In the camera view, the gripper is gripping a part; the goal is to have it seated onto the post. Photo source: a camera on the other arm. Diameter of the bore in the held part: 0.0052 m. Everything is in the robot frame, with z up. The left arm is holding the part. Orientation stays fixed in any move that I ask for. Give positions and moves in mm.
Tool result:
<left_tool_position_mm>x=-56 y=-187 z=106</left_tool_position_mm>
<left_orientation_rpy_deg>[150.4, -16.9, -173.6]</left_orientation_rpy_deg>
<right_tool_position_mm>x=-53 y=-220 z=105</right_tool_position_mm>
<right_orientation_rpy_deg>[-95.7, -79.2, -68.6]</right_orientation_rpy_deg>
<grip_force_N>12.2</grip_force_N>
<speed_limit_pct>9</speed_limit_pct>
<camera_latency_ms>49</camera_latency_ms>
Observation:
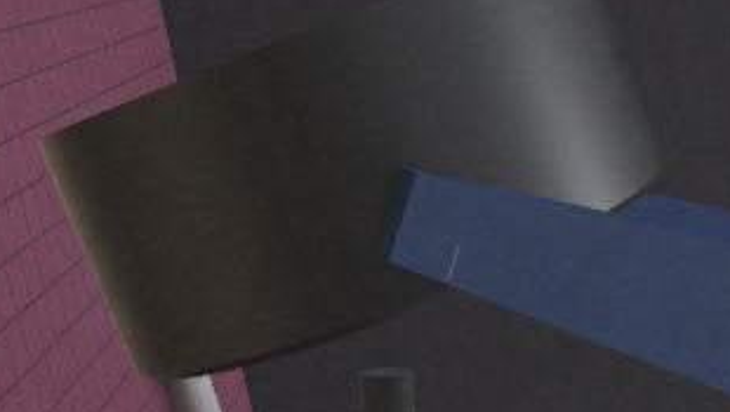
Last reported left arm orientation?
[150.4, -16.9, -173.6]

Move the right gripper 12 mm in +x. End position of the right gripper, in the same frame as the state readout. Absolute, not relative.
x=-41 y=-220 z=105
